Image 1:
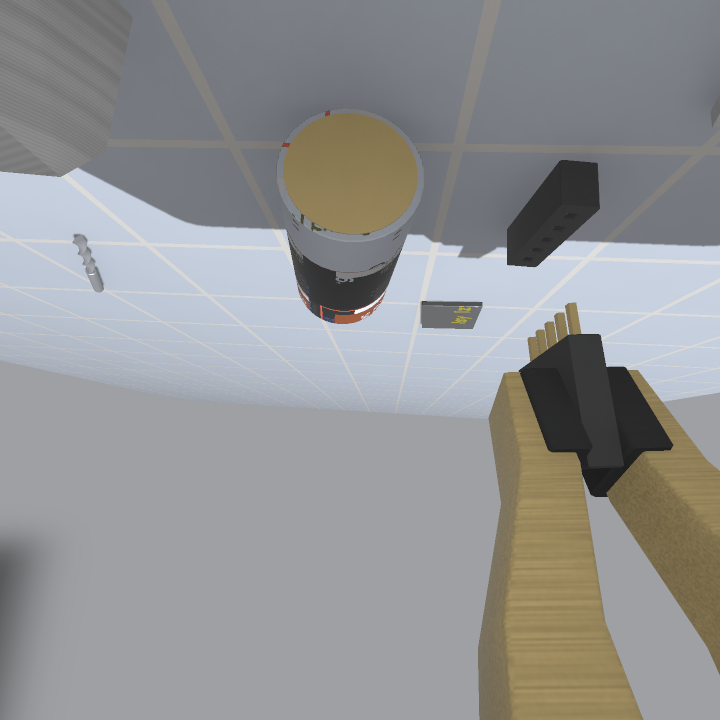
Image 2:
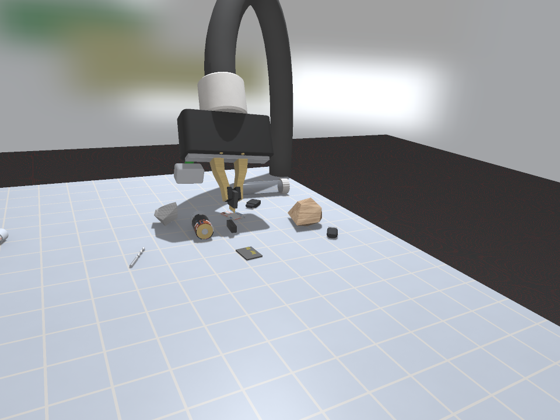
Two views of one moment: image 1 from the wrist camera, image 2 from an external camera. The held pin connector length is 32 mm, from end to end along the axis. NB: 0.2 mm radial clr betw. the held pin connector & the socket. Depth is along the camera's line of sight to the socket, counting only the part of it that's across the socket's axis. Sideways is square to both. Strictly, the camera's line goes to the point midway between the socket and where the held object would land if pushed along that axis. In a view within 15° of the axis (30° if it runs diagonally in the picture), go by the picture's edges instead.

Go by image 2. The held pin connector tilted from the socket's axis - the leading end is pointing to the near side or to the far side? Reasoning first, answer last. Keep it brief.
If it were straight, the held pin connector would be seen about 69° from end-on
It's seen about 75° from end-on
Its rear end leans 75 - 69 = 6° to the far side, so its leading end points to the near side
=> Near side
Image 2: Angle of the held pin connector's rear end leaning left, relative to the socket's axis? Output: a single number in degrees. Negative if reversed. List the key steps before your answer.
Leading end at [232, 210]
30 mm back along its center line: [233, 191]
If it were straight, that would be at [232, 191]
The difference has a component of 1.0 px right
At about 0.68 px/mm, that's 1.0 / 0.68 = 1.5 mm
Its rear end leans asin(1.5 / 30) = 3° that way, so its leading end points left
=> -3
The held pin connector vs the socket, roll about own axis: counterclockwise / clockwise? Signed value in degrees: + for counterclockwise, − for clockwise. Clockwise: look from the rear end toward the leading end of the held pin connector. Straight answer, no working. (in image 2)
4
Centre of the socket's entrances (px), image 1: [546, 240]
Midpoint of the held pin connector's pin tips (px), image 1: [549, 322]
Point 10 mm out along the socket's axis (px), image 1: [547, 281]
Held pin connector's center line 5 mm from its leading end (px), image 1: [552, 344]
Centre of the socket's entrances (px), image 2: [231, 223]
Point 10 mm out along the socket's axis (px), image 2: [231, 216]
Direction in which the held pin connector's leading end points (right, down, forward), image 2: [-0.10, 0.96, 0.25]
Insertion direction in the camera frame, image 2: [-0.06, 0.94, 0.35]
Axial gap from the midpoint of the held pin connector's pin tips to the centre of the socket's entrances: 19.9 mm
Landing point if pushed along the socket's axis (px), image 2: [231, 223]
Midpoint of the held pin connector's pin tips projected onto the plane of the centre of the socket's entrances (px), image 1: [547, 240]
